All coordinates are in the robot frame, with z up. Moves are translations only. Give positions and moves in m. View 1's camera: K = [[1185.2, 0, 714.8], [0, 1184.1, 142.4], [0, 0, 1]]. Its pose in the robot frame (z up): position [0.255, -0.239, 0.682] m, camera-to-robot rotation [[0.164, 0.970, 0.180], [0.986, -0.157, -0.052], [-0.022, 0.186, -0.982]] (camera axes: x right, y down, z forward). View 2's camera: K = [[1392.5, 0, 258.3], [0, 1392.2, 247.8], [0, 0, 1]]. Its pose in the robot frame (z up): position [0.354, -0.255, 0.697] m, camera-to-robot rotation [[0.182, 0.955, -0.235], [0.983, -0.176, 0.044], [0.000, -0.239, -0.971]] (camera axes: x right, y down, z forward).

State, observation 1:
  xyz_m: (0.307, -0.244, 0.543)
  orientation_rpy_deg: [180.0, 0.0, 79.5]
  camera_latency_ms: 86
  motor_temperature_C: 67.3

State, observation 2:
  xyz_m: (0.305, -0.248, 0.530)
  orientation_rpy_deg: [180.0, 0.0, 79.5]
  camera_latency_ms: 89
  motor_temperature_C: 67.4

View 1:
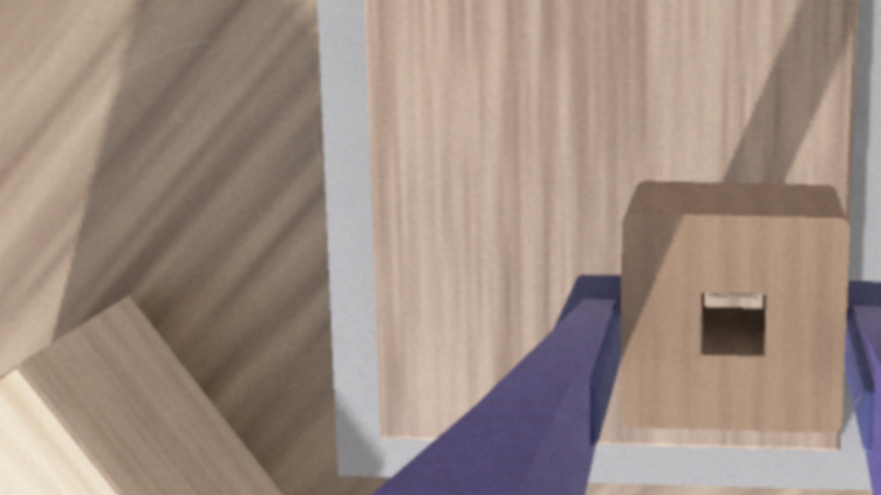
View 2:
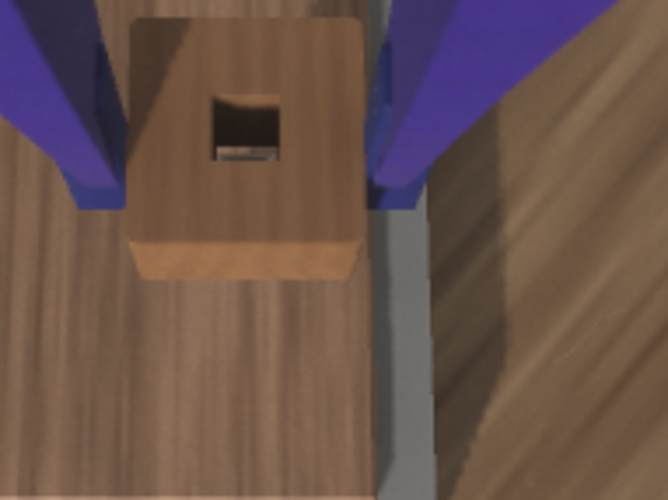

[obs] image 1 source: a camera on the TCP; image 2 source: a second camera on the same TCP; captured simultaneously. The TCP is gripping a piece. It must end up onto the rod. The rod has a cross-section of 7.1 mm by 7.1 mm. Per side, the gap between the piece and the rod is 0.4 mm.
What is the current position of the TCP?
(0.305, -0.248, 0.530)
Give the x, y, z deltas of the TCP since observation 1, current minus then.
(-0.002, -0.004, -0.013)
